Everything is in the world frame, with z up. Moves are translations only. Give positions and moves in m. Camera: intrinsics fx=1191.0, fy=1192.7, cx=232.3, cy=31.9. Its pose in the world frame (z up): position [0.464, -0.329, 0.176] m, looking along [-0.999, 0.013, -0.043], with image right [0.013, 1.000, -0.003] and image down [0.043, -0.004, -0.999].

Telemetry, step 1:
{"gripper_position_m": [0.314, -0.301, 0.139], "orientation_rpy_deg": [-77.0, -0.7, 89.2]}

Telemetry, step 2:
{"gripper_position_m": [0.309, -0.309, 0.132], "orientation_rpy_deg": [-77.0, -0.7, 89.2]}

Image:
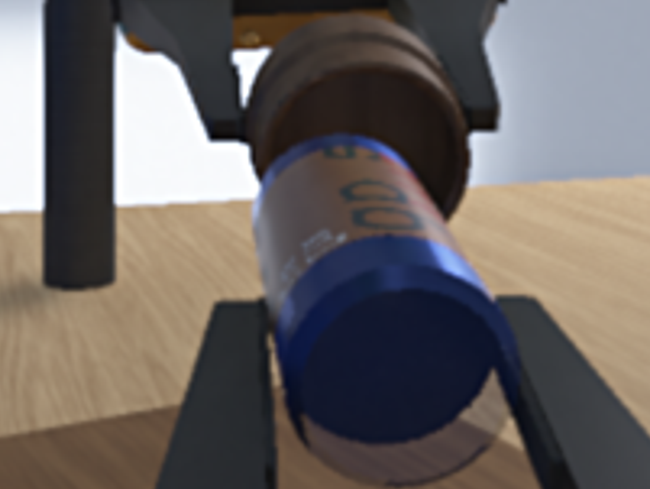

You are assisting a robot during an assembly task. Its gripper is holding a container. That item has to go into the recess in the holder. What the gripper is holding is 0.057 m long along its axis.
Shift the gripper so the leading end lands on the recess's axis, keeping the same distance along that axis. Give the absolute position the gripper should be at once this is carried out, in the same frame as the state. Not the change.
[0.309, -0.302, 0.132]
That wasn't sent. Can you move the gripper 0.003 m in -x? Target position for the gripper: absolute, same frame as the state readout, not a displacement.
[0.306, -0.309, 0.132]
